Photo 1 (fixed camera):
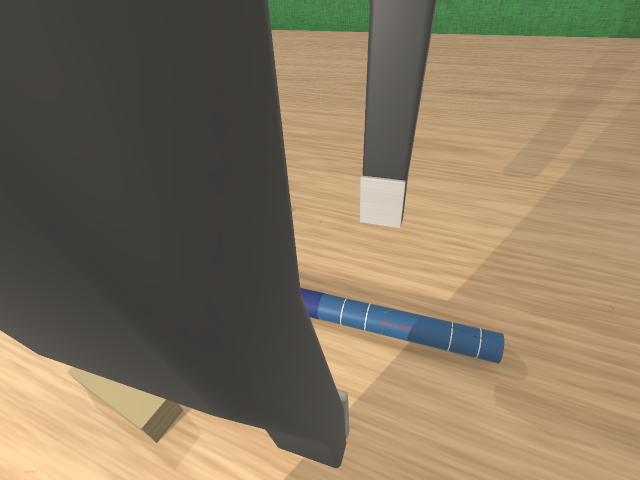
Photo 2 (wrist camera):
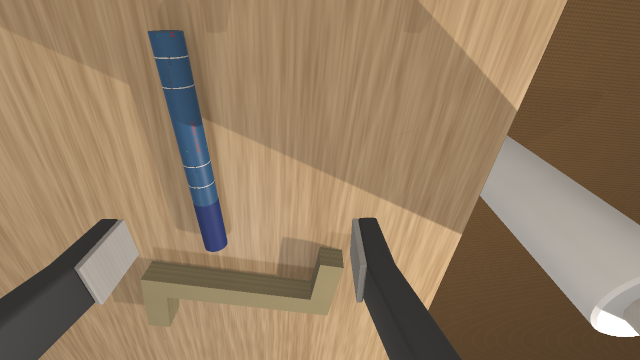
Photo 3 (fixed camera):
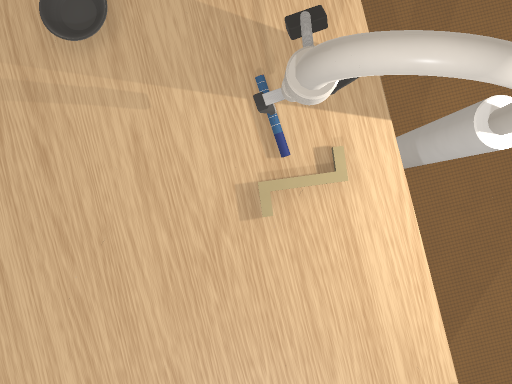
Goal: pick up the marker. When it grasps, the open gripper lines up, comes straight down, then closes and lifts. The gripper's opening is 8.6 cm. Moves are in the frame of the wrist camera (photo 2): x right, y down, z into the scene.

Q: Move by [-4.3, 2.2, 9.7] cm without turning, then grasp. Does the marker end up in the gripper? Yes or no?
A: Yes

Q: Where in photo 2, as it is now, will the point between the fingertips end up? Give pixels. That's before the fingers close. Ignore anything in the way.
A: [219, 240]
